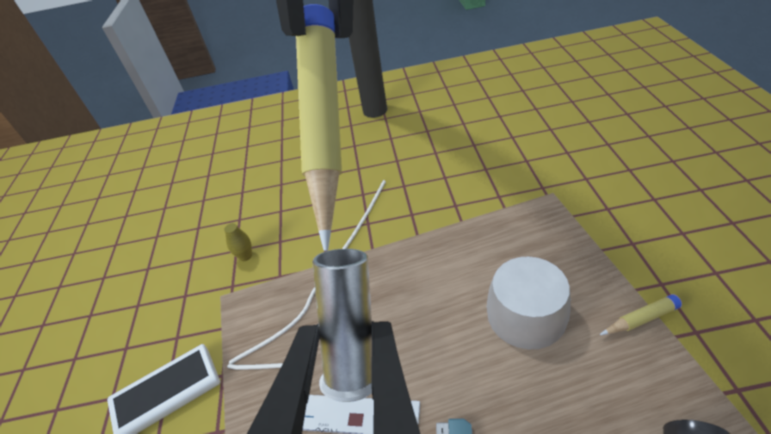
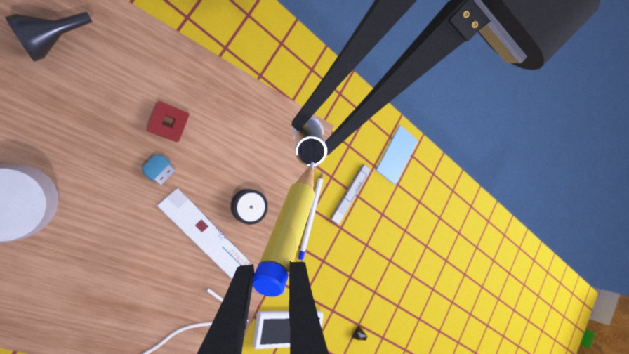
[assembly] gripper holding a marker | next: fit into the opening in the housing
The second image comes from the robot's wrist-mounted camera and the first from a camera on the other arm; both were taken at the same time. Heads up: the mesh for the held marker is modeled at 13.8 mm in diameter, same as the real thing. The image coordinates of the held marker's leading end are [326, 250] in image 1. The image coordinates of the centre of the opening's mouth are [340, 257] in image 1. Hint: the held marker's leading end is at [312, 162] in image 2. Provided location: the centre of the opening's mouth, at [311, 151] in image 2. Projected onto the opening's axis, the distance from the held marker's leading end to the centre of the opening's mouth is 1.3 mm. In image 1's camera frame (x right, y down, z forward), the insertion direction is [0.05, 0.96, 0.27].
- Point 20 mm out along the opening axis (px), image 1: [335, 198]
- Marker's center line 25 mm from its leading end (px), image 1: [322, 178]
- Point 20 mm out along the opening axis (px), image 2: [312, 162]
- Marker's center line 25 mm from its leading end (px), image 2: [302, 190]
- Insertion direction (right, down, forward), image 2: [-0.05, -0.36, 0.93]
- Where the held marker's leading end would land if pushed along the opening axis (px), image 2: [312, 162]
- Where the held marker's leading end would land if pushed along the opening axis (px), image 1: [326, 253]
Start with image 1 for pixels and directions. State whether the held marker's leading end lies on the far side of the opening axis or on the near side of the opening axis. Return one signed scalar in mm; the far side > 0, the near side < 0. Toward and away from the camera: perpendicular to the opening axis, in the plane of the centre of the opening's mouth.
4.7
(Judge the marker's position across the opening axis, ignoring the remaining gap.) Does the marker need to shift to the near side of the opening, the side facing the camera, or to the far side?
near
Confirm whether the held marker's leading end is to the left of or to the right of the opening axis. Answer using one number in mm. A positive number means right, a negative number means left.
-4.5
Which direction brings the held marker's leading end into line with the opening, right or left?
Right
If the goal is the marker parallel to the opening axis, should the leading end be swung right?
Yes
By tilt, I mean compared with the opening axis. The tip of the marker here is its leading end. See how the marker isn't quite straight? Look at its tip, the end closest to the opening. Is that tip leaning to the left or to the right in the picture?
Left
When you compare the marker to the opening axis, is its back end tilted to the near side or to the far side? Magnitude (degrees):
23.8 degrees to the far side
